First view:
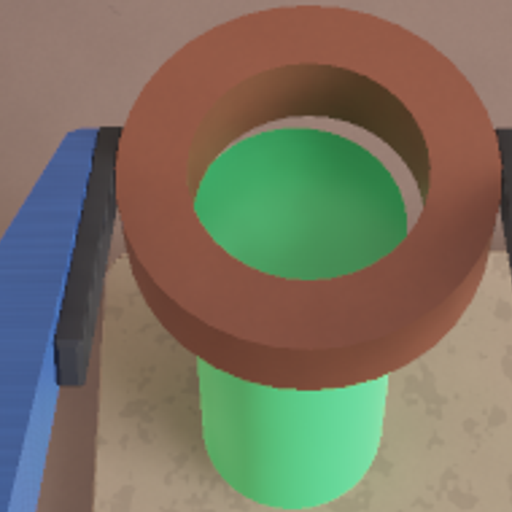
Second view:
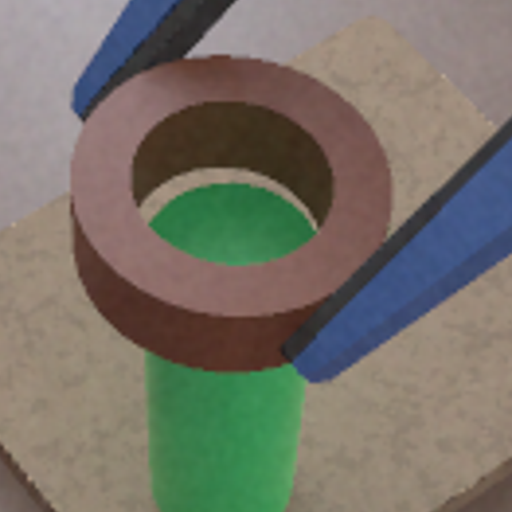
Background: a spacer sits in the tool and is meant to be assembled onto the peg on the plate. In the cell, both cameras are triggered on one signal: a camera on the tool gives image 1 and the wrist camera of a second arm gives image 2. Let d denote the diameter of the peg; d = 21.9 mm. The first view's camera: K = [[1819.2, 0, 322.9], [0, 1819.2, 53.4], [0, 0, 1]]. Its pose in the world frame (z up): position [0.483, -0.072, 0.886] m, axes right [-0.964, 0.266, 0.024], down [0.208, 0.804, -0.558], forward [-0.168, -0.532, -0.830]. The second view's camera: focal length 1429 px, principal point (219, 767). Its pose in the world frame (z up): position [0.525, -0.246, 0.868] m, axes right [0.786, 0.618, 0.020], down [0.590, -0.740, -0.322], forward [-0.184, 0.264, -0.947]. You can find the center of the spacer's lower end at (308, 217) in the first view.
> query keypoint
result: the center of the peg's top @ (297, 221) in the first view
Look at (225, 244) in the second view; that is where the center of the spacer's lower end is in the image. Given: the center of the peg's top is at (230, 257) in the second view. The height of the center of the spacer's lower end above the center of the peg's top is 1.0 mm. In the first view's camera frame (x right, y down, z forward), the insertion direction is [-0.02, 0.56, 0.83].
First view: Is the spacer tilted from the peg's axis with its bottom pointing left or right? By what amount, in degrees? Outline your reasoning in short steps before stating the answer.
Bottom at (308, 217)
10 mm back along its center line: (308, 170)
If it were straight, that would be at (310, 165)
The difference has a component of 1.5 px left
At about 10.64 px/mm, that's 1.5 / 10.64 = 0.1 mm
Its back end leans asin(0.1 / 10) = 1° that way, so its bottom points right
Answer: right, 1°
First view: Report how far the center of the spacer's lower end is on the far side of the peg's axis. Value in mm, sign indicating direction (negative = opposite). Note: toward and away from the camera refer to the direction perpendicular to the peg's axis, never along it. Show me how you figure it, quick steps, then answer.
The first view: bottom at (308, 217), peg at (297, 221)
The second view: bottom at (225, 244), peg at (230, 257)
Let g be the gap along the axis, d the offset away from the first view's camera, and s the offset to the right in the first view
s ≈ 1.1 mm
In the first view it looks 0.5 mm out along the axis: 0.48 g + 0.88 d - 0.01 s = 0.5
In the second view it looks 1.4 mm out along the axis: 0.62 g - 0.48 d + 0.62 s = 1.4
Solving: g = 1.1 mm, d = 0.0 mm
Answer: 0.0
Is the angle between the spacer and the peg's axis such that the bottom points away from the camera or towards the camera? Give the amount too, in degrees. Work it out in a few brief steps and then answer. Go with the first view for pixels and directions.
If it were straight, the spacer would be seen about 29° from end-on
It's seen about 26° from end-on
Its back end leans 29 - 26 = 3° towards the camera, so its bottom points away from the camera
Answer: away, 3°
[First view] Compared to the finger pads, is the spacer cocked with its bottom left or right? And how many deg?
0°
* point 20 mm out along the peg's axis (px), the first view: (299, 114)
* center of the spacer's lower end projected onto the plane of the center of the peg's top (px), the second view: (225, 250)
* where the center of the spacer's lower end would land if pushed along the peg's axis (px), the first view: (308, 222)
